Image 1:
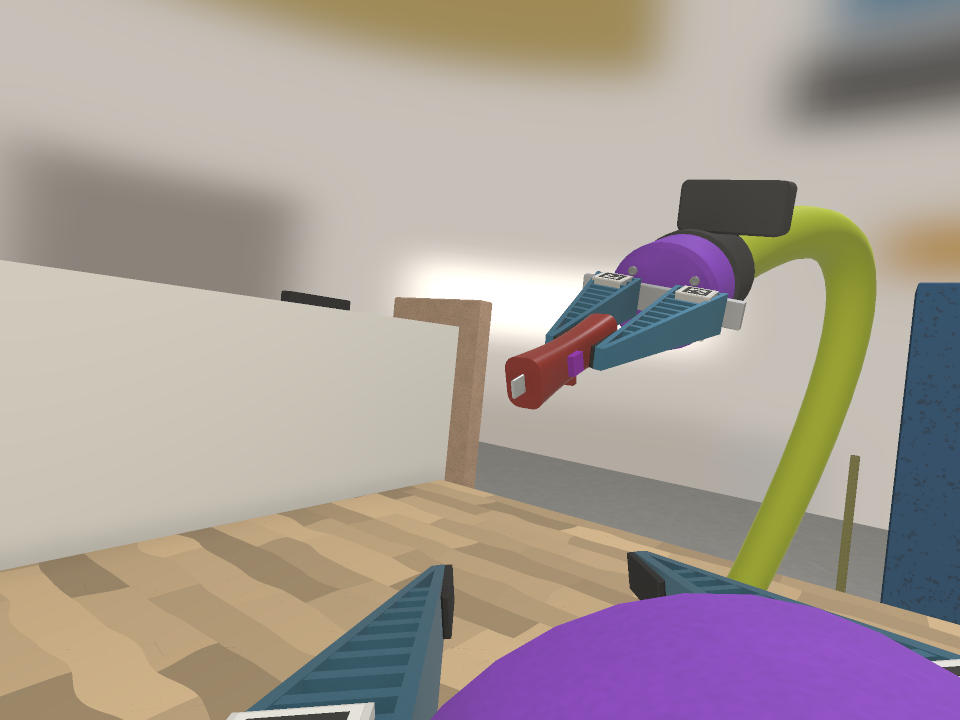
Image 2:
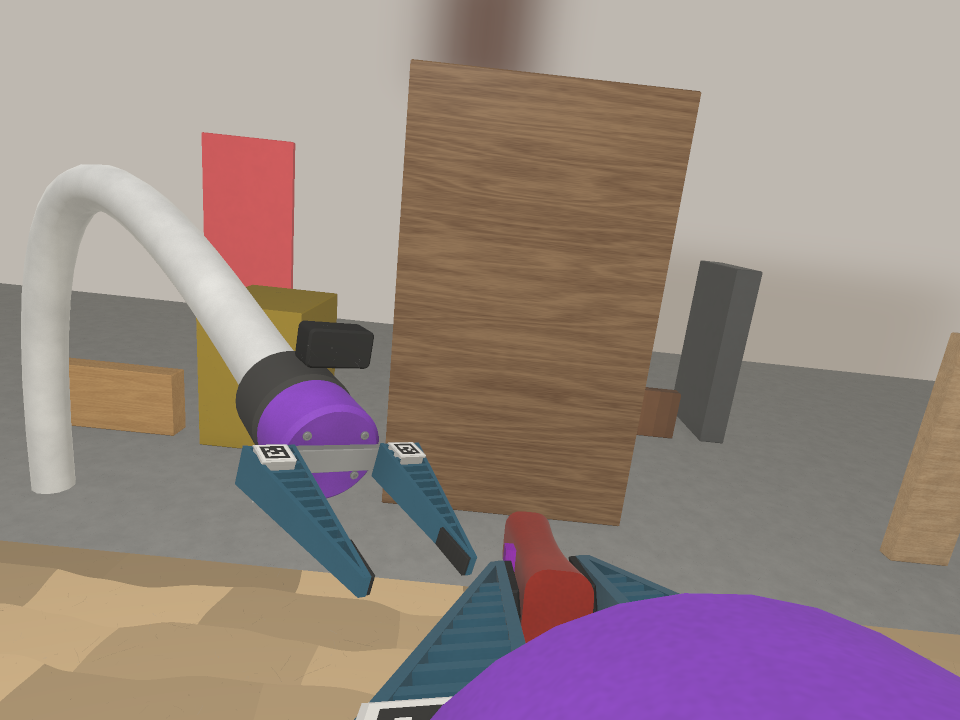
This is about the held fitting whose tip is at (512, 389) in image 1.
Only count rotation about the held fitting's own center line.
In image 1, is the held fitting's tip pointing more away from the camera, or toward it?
toward
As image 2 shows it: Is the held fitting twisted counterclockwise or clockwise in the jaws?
clockwise
